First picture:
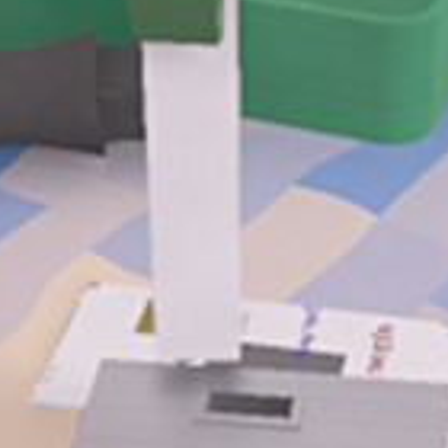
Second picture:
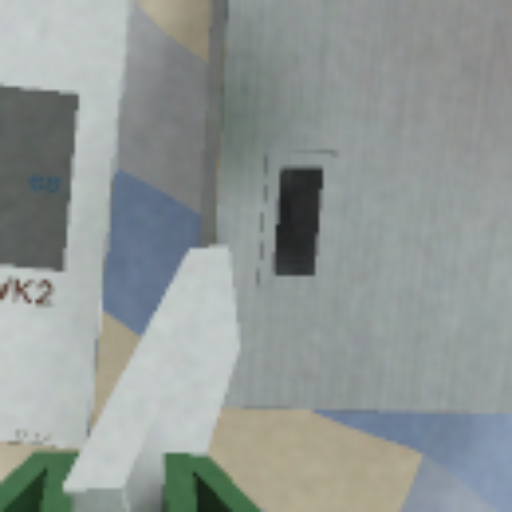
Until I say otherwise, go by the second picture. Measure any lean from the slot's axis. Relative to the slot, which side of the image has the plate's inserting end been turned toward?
Right

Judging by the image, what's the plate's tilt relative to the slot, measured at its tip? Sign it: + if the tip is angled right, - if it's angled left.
11°

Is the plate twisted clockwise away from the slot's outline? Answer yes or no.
No

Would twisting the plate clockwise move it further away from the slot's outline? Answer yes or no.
No

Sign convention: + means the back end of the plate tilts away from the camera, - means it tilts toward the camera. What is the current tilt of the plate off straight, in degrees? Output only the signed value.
-4

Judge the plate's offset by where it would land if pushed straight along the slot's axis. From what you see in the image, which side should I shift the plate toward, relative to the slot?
The right

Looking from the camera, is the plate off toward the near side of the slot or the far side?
Far side

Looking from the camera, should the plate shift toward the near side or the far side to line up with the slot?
Near side

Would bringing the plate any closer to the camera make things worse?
No
